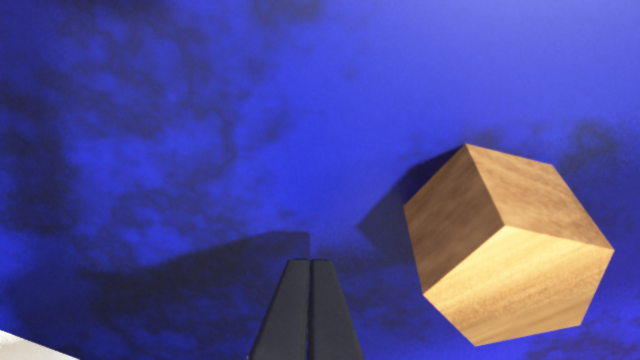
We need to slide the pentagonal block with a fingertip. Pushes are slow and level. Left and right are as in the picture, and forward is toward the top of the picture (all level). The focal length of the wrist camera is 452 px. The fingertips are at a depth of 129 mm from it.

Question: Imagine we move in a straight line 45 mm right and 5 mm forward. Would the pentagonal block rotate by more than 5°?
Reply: Yes
